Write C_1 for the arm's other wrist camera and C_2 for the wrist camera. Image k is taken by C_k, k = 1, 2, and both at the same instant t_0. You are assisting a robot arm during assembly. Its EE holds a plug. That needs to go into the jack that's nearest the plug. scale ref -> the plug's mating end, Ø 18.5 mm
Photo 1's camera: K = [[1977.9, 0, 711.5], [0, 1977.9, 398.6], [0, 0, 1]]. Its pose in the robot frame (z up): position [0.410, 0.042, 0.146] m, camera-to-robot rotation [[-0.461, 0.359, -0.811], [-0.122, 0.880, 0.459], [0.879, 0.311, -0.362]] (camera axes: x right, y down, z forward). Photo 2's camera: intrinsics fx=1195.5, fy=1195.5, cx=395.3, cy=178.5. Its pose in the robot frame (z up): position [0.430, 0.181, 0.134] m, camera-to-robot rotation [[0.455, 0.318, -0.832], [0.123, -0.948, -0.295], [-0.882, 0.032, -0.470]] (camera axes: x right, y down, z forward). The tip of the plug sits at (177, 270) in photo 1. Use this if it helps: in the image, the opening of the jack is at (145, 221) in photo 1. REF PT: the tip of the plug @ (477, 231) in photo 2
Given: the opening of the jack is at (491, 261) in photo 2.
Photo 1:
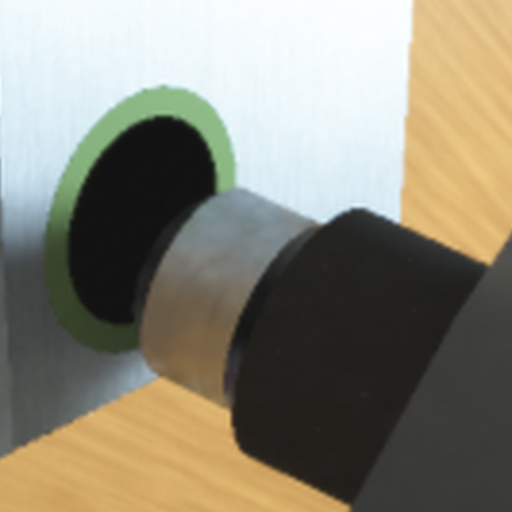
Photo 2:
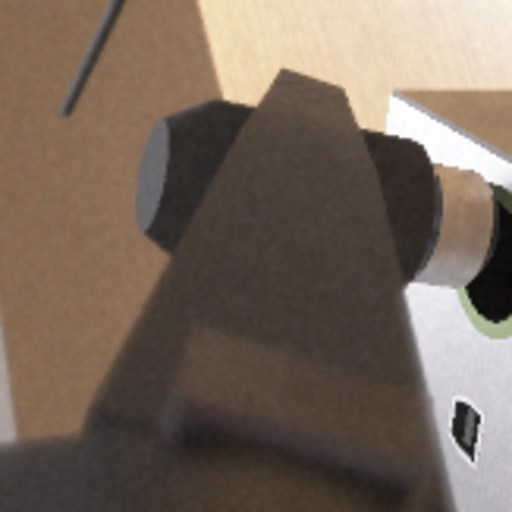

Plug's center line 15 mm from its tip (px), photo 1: (320, 338)
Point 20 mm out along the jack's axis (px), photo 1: (328, 286)
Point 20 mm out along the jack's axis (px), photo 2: (377, 269)
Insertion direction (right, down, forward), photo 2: [0.88, -0.03, 0.47]
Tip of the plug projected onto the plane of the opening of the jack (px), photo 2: (491, 231)
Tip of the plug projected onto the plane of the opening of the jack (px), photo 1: (157, 262)

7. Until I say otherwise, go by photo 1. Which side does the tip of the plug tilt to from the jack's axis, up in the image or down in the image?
Up

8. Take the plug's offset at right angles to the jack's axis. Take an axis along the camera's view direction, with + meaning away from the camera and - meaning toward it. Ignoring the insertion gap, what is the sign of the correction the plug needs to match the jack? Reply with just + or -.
-

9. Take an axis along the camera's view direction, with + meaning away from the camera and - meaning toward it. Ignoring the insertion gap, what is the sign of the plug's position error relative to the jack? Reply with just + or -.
+

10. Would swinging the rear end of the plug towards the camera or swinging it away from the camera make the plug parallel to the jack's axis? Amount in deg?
11° towards

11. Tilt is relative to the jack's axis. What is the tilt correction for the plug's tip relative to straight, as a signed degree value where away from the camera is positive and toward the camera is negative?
+11°

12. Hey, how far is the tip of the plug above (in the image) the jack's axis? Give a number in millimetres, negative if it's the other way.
-3.1

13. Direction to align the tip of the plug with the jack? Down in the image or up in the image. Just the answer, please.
Up

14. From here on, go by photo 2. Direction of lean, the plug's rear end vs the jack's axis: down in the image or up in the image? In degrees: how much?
12° up

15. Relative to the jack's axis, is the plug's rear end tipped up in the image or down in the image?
Up

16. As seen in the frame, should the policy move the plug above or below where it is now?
Below

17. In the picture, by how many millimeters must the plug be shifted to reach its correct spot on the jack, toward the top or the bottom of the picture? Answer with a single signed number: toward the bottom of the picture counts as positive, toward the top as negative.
+4.7 mm
